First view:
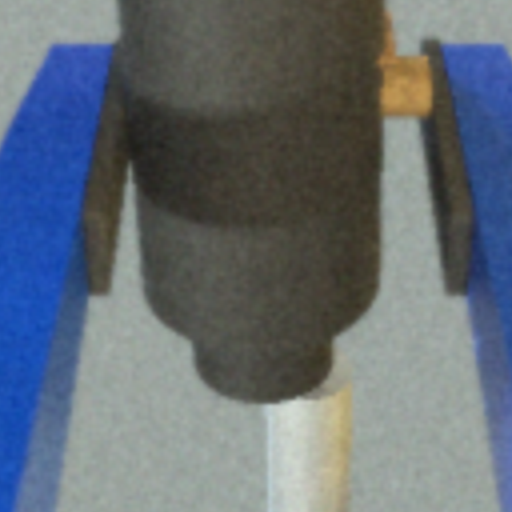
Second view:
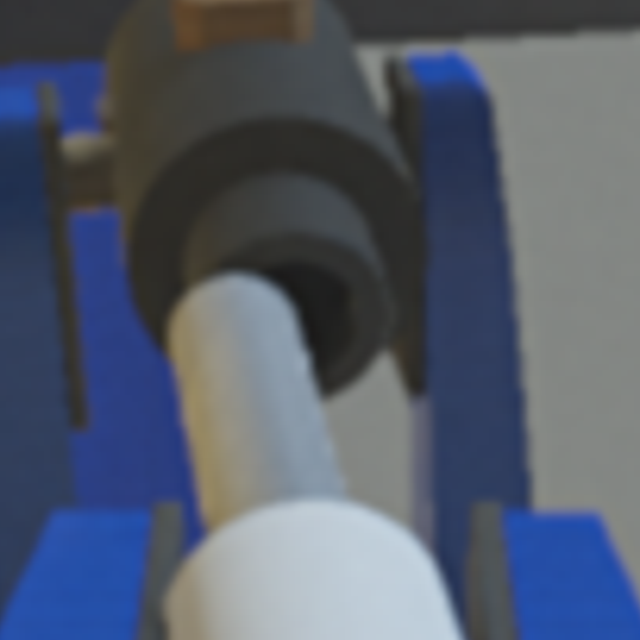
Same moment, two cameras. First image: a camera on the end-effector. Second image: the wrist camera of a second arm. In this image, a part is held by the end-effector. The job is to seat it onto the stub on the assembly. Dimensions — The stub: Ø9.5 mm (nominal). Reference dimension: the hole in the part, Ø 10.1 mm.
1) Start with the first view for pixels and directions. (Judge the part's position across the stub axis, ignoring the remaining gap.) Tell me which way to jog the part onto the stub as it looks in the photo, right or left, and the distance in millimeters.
Right, 5.0 millimeters

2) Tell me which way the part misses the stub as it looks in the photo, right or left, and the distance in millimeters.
Left, 5.0 millimeters

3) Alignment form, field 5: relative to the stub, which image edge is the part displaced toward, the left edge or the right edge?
Left edge
